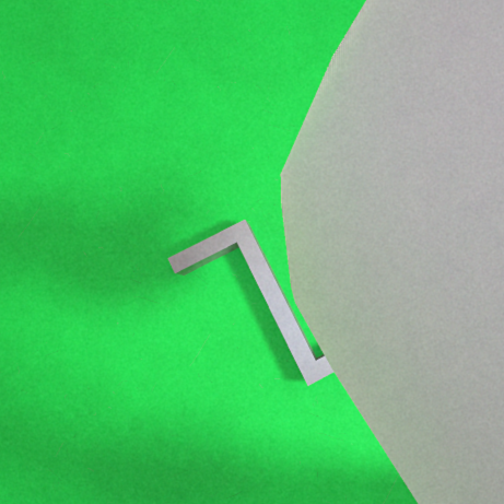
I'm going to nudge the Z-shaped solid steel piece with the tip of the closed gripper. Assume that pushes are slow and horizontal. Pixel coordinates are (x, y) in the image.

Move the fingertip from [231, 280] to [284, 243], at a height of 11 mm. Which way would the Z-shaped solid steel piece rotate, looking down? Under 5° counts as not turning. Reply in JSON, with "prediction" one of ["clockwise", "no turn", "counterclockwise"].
{"prediction": "clockwise"}
